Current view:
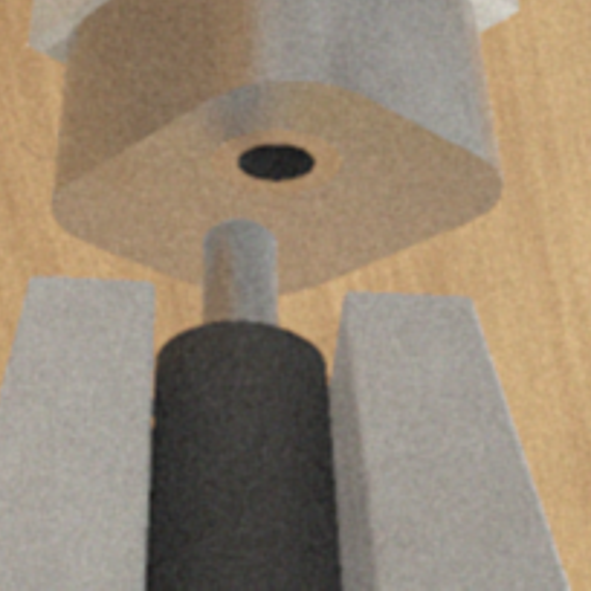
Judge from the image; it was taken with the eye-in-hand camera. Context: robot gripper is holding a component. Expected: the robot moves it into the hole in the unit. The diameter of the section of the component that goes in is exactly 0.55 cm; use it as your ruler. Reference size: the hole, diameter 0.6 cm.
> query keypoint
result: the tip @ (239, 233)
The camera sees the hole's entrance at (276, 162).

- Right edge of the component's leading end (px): (264, 234)
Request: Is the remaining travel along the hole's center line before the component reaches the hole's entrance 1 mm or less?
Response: No
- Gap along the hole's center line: 4.5 mm
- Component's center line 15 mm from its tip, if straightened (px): (241, 440)
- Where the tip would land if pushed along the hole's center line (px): (238, 180)
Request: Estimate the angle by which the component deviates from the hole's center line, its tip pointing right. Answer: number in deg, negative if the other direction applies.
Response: -0.1
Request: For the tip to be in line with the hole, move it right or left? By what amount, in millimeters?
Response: 2.9 mm right
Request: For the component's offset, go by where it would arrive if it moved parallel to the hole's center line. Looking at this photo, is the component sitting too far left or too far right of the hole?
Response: It's sitting too far left.
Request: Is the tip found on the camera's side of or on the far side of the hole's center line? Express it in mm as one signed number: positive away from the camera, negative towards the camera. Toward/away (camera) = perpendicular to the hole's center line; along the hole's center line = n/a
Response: 2.8
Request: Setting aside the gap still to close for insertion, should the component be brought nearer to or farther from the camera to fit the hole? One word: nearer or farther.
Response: nearer
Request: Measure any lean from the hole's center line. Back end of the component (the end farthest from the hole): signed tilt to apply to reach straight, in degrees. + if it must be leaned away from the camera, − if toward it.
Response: 9.8°
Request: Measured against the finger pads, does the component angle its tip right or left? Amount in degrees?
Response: 0.7 degrees right
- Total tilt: 9.8 degrees
